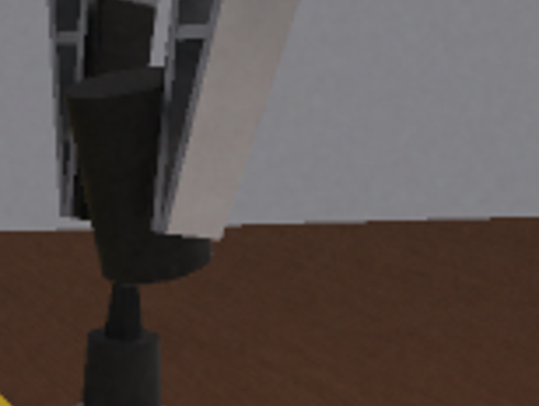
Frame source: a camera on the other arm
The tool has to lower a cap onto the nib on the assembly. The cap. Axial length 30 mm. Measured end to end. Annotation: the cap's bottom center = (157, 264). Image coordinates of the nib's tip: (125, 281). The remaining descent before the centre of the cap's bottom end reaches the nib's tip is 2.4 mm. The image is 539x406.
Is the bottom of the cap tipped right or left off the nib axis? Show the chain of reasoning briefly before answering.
Bottom at (157, 264)
20 mm back along its center line: (134, 143)
If it were straight, that would be at (162, 138)
The difference has a component of 27.7 px left
At about 6.47 px/mm, that's 27.7 / 6.47 = 4.3 mm
Its rear end leans asin(4.3 / 20) = 12° that way, so its bottom points right
Answer: right

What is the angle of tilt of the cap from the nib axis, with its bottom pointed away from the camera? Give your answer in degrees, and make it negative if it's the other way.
+8

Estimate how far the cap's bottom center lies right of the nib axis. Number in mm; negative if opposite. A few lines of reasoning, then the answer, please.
Bottom at (157, 264), nib at (125, 281)
Gap along the axis ≈ 2.4 mm
Pushed straight on, it lands at (156, 278)
Its miss has a component of 30.9 px right
Scale that way ≈ 6.29 px/mm
Offset = 30.9 / 6.29 = 4.9 mm
Answer: +4.9

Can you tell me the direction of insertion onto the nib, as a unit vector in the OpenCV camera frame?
[-0.06, 0.96, 0.26]

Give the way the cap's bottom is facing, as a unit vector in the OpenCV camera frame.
[0.14, 0.90, 0.41]

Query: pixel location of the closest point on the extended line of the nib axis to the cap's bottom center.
(126, 266)
